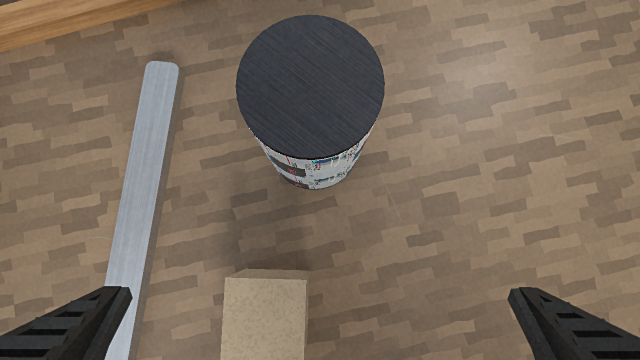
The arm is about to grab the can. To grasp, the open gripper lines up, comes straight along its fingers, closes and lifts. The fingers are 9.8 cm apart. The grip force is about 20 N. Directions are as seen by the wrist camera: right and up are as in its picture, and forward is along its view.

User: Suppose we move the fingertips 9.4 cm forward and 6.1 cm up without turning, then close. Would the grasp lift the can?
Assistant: Yes

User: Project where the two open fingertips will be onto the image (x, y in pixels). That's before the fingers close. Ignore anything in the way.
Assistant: (219, 113) and (421, 114)

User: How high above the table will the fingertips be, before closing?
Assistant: 10.2 cm

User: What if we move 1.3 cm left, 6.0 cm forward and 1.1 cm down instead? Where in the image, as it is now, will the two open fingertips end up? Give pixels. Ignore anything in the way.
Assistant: (167, 279) and (409, 280)

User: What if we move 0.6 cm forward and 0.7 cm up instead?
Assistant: (142, 259) and (498, 260)
